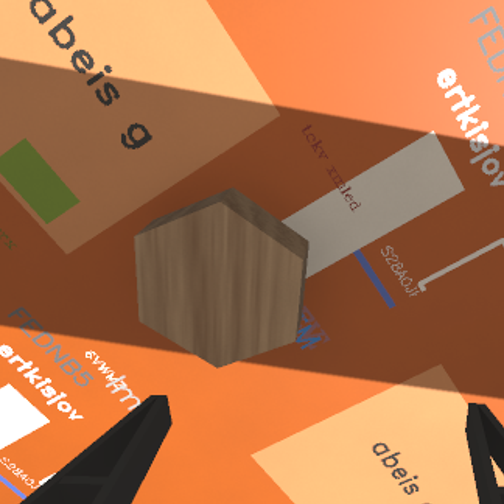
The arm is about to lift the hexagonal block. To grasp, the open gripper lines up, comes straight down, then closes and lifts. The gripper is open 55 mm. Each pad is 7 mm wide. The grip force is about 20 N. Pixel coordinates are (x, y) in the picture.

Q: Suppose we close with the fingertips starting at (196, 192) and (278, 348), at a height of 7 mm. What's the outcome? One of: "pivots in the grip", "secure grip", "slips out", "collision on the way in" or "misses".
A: secure grip
